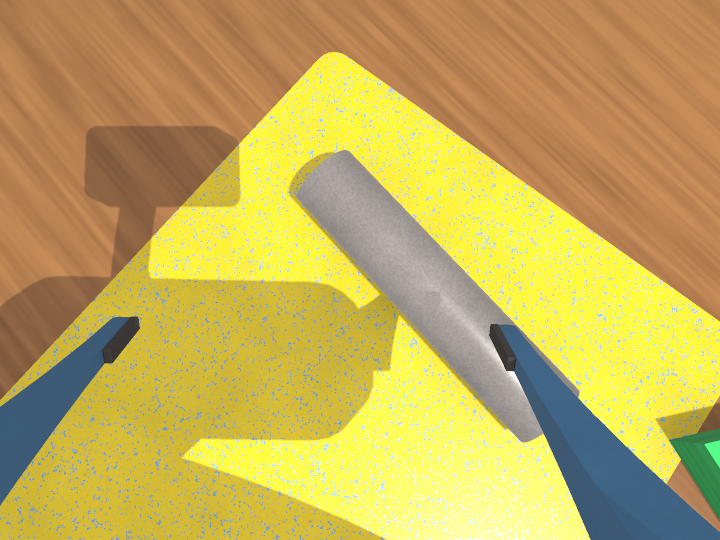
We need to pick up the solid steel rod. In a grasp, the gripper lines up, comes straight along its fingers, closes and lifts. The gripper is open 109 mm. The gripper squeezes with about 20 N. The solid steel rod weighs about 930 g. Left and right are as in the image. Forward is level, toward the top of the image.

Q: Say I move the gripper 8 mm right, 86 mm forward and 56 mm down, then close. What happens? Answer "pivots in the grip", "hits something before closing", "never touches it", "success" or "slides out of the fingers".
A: slides out of the fingers

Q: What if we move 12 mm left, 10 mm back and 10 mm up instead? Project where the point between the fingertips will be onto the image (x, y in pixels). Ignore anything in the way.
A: (273, 356)

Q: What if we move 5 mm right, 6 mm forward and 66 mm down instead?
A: (335, 332)
